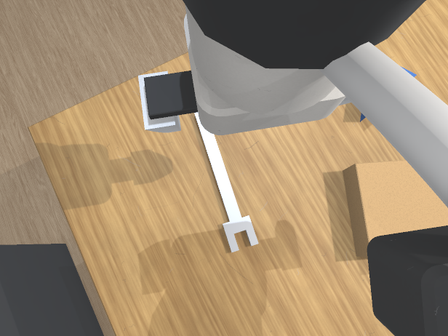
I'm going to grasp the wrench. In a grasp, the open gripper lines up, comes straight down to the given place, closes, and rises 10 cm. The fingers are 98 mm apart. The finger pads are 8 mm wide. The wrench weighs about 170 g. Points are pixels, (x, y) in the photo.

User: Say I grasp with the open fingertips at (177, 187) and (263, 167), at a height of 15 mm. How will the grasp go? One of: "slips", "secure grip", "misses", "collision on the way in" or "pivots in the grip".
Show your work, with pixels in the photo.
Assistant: Way in: clear.
Between the pads: nothing. They close 6 mm short of it.
Answer: misses
